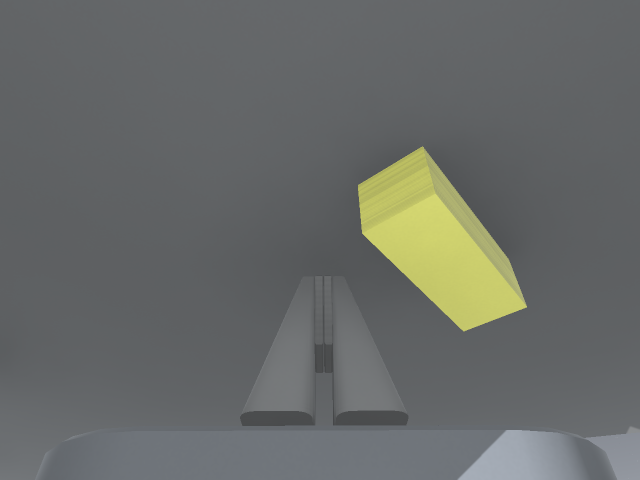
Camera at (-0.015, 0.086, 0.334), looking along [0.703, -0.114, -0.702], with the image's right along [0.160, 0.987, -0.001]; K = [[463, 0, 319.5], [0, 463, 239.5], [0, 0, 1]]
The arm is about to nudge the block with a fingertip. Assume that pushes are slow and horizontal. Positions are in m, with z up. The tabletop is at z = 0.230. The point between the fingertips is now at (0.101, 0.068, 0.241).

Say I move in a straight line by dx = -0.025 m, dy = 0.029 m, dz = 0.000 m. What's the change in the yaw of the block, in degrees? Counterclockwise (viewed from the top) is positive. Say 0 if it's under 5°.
-35
